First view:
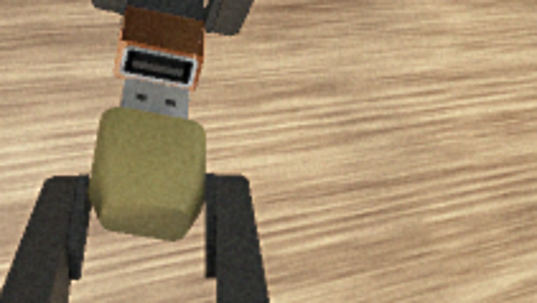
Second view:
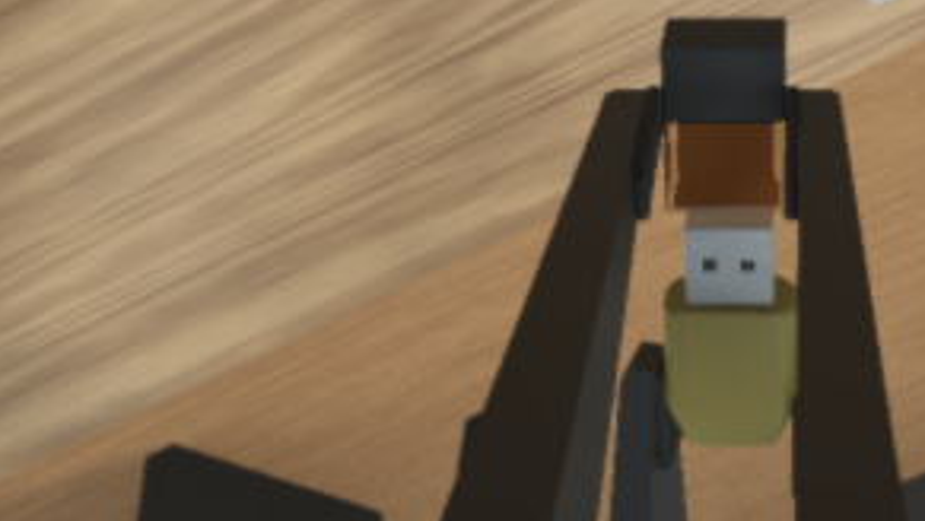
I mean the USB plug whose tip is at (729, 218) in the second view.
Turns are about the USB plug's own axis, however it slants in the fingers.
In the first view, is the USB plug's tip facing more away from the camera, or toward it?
away
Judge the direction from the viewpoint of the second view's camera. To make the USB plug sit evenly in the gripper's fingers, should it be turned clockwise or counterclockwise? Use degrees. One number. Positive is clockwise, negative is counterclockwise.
13.3
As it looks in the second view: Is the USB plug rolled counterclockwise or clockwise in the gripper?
counterclockwise
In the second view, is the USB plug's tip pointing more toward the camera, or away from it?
toward
